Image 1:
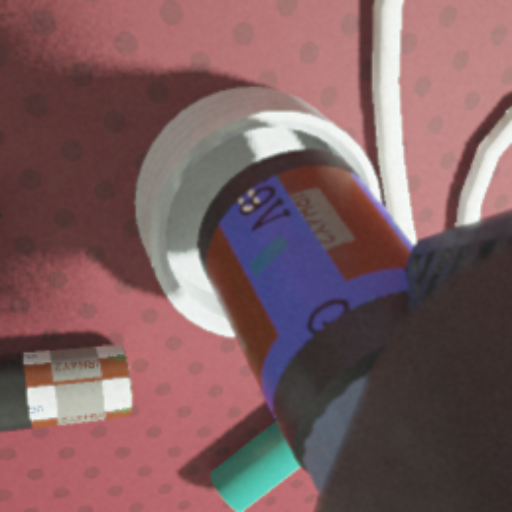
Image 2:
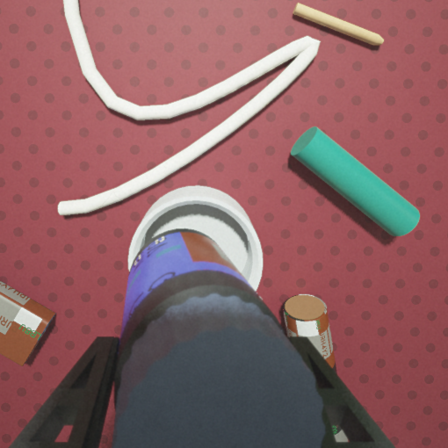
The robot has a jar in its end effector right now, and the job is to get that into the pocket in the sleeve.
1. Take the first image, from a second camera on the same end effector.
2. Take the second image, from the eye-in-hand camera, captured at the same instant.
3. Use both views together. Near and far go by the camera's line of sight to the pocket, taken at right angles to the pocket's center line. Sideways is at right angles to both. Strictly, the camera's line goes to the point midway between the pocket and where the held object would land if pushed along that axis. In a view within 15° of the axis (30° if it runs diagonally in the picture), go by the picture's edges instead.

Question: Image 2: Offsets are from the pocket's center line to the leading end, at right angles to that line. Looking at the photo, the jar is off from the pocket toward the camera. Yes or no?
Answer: No

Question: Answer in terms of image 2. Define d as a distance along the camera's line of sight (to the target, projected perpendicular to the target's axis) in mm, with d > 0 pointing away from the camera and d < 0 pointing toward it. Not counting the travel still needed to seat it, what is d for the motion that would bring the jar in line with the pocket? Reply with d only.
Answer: -2.7

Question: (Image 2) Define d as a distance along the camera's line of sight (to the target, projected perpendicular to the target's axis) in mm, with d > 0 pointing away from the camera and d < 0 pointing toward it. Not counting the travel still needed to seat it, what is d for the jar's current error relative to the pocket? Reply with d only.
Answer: 2.7

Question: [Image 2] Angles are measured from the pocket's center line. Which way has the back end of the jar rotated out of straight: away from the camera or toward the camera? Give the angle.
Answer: Toward the camera, 8°

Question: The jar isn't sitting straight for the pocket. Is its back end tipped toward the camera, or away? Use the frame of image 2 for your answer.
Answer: Toward

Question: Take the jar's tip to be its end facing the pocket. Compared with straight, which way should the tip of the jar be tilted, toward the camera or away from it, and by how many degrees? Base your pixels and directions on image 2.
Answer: Toward the camera, 8°

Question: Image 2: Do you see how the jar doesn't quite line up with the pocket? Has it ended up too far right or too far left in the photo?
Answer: It's ended up too far left.

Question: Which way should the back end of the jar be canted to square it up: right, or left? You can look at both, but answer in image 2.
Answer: It should be canted left.
